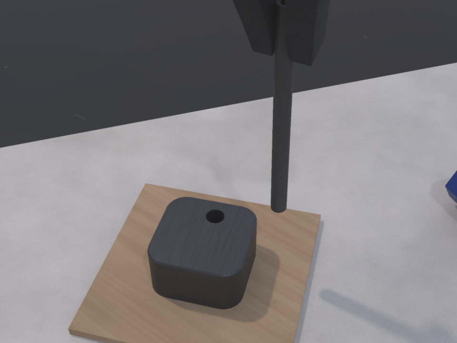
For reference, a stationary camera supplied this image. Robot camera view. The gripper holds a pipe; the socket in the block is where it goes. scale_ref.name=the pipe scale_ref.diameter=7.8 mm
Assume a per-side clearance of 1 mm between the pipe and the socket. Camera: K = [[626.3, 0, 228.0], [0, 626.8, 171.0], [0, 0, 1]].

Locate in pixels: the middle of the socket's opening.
x=215, y=216

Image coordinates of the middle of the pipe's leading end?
x=278, y=206

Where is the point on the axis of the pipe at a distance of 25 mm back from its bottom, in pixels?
x=279, y=169

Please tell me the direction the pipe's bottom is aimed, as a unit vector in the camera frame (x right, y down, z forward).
[0.03, 0.72, 0.70]

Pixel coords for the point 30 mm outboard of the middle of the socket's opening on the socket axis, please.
x=213, y=173

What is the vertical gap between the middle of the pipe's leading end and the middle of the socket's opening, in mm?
19.7 mm

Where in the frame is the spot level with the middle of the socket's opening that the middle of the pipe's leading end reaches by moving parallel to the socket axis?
x=276, y=234

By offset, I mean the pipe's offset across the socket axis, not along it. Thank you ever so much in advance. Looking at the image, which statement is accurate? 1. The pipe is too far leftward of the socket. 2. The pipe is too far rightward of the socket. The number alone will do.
2

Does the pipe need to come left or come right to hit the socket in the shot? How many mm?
Left, 31.8 mm

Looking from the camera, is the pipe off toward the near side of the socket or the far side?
Near side

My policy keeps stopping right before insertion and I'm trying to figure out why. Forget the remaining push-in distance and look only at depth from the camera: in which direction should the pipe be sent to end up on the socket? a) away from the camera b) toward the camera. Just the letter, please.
a

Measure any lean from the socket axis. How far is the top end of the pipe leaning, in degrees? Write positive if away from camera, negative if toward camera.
-2°

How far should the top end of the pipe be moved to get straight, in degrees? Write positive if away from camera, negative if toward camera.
+2°

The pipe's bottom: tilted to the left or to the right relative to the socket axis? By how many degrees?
Right, 1°

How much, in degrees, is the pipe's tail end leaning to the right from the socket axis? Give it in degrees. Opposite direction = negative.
-1

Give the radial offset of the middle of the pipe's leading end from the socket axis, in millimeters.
34.0 mm
